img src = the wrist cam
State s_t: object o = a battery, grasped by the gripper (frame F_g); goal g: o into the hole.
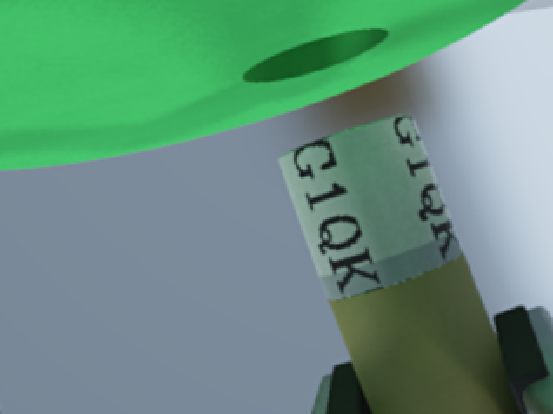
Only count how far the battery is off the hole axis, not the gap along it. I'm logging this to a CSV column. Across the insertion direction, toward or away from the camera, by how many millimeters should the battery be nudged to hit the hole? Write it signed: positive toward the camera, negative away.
5.5
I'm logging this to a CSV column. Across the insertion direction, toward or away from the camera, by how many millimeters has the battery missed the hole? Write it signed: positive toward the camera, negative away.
-5.5
